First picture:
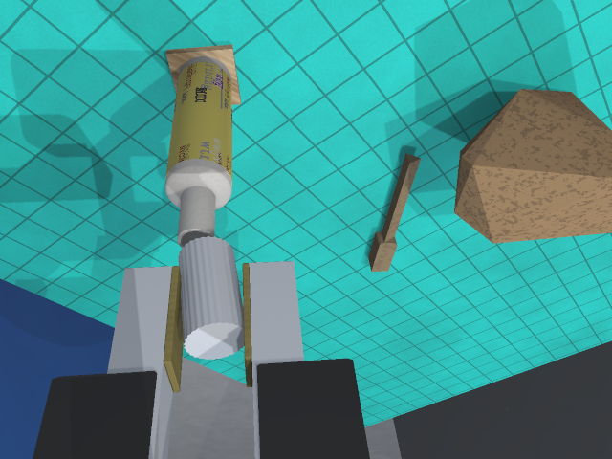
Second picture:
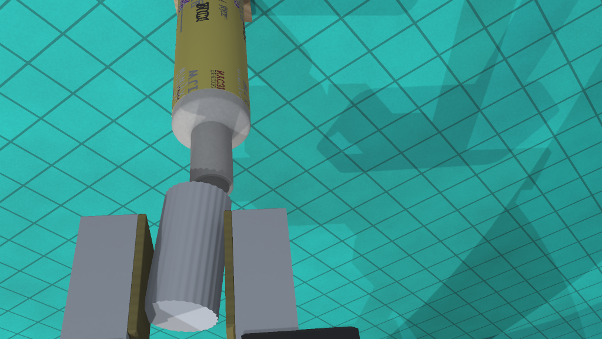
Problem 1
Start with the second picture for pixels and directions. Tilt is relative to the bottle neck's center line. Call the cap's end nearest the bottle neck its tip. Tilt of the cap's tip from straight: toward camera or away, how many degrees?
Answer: Toward, 5°

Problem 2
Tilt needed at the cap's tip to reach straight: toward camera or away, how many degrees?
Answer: Away, 5°

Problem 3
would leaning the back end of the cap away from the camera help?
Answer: no

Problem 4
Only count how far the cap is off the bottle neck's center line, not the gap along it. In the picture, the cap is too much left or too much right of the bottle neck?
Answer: Too much left

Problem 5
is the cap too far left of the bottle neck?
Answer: yes

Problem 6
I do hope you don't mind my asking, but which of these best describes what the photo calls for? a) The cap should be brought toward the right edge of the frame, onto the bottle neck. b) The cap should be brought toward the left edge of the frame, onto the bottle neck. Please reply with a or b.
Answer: a

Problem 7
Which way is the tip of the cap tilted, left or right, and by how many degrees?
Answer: Right, 7 degrees

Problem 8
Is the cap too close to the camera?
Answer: Yes.

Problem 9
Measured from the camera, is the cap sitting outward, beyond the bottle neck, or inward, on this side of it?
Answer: Inward
